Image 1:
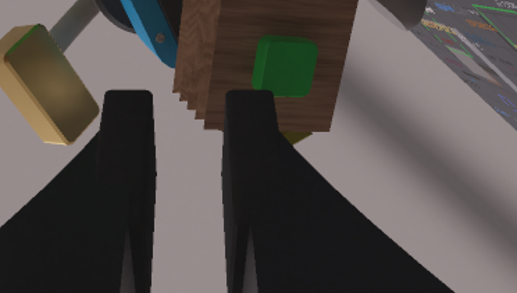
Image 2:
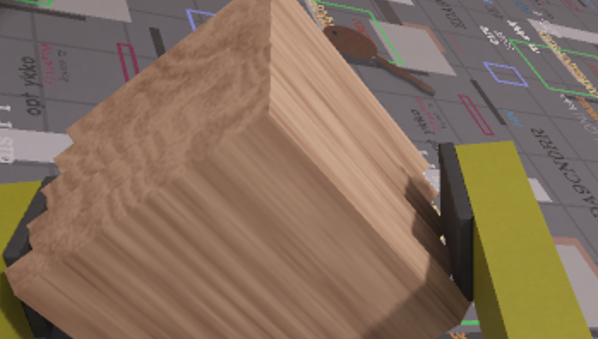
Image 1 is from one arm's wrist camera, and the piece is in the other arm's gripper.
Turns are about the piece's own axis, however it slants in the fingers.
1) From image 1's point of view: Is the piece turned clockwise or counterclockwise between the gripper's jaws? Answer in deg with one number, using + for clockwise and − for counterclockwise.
+32
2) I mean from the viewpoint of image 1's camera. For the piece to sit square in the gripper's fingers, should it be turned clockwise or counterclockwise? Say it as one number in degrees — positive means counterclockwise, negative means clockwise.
+32
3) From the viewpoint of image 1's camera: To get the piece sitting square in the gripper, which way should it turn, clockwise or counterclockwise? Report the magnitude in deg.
Counterclockwise, 32 degrees
